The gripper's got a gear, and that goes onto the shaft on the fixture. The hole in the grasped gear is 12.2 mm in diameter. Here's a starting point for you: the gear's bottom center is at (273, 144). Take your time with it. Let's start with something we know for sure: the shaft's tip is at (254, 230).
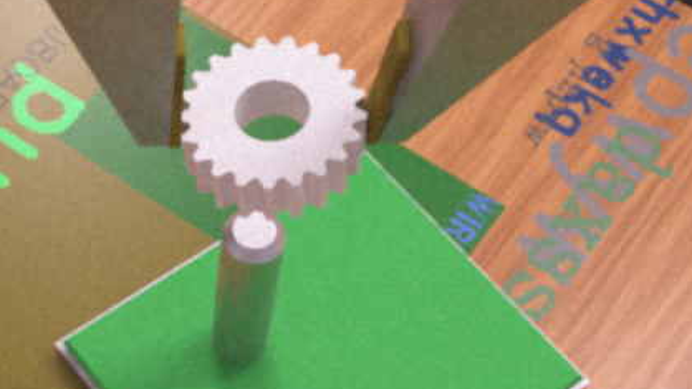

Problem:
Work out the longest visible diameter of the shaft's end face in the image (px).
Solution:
43
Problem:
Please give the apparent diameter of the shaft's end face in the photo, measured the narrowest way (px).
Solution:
36
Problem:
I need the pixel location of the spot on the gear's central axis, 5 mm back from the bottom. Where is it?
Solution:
(272, 125)
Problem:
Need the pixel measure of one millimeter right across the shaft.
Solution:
5.5
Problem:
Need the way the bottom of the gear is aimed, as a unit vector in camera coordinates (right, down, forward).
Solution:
[0.09, 0.41, 0.91]
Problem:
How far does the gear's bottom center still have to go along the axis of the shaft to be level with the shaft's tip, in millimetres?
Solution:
24.1 mm
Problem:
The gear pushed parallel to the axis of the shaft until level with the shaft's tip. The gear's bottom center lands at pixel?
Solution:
(261, 227)
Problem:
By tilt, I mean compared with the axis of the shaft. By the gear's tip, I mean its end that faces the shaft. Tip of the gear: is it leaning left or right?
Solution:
Right.
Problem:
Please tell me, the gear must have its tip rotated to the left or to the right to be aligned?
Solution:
To the left.
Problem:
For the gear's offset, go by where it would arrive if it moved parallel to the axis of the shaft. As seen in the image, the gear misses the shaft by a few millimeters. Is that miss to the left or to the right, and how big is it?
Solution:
To the right, 1.2 mm
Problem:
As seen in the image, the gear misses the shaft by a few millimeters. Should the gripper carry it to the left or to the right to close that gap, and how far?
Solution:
To the left, 1.2 mm
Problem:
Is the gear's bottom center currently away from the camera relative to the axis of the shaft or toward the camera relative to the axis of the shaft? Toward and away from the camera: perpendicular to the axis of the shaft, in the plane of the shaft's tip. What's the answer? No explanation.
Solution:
Away
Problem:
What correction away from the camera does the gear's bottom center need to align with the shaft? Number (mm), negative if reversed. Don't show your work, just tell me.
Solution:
-0.8
